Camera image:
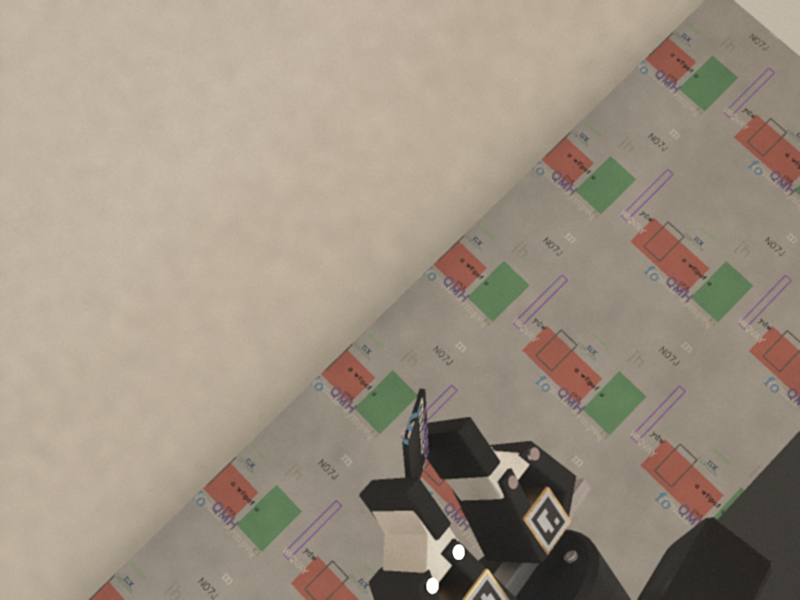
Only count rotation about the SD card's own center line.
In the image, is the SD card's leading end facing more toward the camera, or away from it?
toward
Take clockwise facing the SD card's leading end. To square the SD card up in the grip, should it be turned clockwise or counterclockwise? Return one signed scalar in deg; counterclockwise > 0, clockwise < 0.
-22
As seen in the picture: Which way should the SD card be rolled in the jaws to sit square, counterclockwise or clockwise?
clockwise
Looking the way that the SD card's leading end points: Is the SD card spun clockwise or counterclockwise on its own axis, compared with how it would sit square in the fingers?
clockwise
